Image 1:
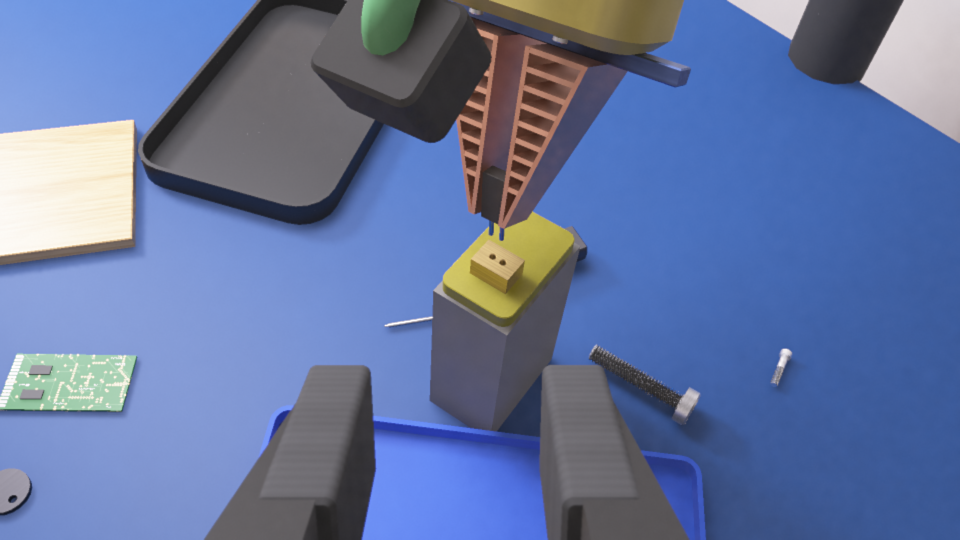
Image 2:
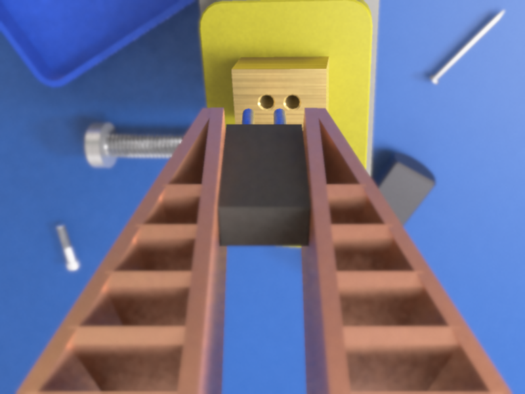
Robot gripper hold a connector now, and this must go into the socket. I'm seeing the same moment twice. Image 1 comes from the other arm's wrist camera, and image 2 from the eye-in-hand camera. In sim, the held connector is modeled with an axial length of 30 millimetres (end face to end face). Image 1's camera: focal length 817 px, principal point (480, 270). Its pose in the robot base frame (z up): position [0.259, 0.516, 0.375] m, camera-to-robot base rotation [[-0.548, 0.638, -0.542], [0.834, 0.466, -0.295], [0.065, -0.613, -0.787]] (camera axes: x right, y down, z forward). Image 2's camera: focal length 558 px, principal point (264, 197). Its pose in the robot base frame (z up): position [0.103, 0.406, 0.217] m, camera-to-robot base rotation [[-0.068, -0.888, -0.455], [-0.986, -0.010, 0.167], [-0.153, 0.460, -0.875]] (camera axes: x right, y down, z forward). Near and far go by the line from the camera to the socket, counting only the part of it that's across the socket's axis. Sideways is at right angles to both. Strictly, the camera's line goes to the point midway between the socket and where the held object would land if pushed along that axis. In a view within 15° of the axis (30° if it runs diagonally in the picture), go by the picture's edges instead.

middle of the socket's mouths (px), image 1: (497, 259)
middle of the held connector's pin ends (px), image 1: (496, 236)
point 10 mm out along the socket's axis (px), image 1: (500, 244)
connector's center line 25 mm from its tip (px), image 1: (499, 183)
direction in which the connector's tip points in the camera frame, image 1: [-0.03, 0.76, 0.65]
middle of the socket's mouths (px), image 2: (279, 102)
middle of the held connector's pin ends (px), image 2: (264, 113)
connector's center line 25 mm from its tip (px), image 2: (264, 205)
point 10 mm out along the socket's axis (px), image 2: (272, 119)
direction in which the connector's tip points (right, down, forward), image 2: [0.00, -0.59, 0.81]
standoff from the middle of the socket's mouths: 18.3 mm
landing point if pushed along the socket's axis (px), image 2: (278, 82)
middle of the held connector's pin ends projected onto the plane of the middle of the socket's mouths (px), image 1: (492, 265)
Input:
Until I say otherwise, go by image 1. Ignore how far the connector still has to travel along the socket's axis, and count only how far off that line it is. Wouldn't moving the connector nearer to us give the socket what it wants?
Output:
No
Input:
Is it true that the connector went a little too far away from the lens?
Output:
No
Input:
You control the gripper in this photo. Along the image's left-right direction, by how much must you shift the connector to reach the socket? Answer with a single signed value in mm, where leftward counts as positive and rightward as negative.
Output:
-1.9 mm
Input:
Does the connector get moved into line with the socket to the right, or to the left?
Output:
right
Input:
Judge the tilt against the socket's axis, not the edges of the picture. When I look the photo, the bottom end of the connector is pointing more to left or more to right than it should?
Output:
right
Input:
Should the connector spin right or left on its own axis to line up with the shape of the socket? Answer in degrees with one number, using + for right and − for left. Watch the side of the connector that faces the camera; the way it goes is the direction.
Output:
3
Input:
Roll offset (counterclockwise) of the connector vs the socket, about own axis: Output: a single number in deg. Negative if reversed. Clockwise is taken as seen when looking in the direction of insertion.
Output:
-3
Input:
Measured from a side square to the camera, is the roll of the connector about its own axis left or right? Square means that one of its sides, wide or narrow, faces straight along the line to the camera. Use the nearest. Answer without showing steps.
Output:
left
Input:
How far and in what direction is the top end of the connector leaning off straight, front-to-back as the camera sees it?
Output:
12° away from the camera
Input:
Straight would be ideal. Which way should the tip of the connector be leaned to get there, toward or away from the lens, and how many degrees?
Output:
Away from the lens, 12°
